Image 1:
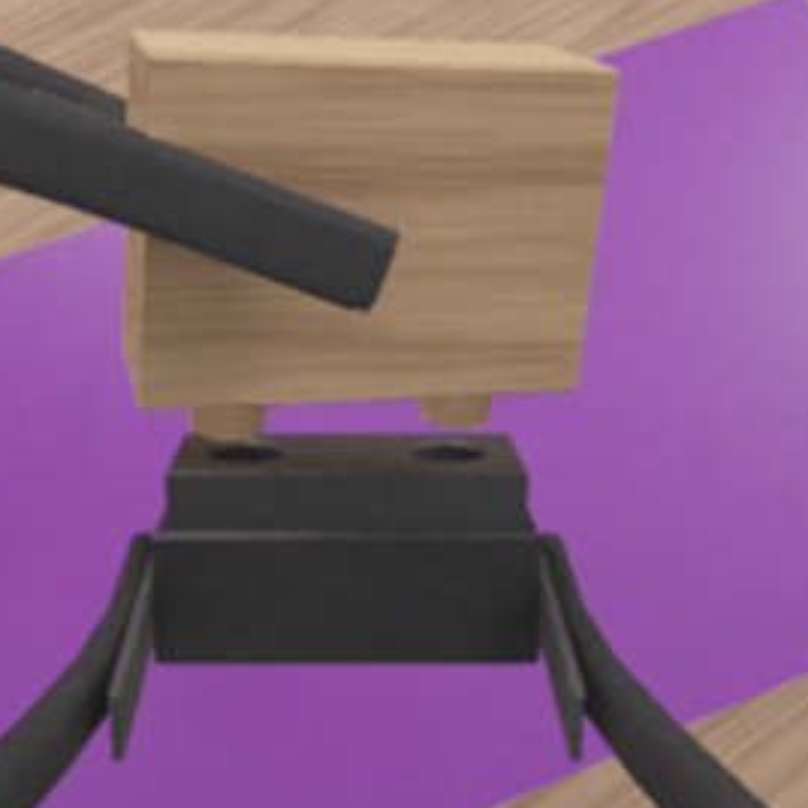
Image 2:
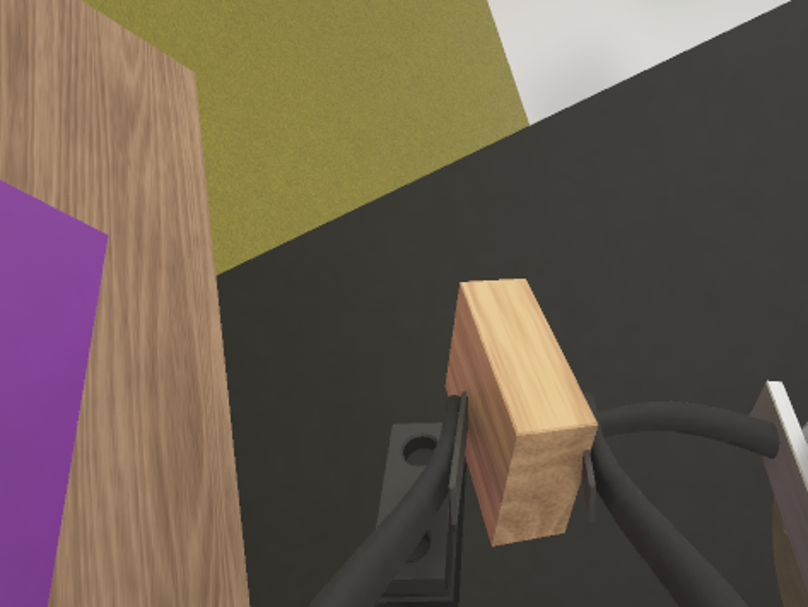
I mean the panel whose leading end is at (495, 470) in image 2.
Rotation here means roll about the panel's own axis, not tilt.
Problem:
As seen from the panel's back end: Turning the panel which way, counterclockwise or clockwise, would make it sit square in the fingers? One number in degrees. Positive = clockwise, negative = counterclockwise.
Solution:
16.4
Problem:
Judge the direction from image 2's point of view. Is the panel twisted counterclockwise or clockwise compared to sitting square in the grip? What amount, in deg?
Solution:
16.4° counterclockwise
